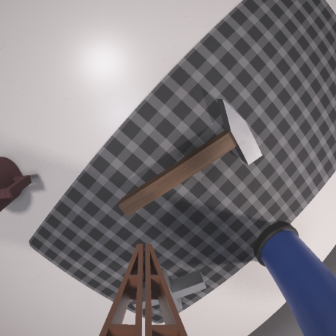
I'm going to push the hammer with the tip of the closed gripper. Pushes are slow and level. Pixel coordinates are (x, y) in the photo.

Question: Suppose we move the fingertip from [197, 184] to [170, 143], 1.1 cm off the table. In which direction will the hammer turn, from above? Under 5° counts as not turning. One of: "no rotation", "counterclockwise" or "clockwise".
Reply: clockwise
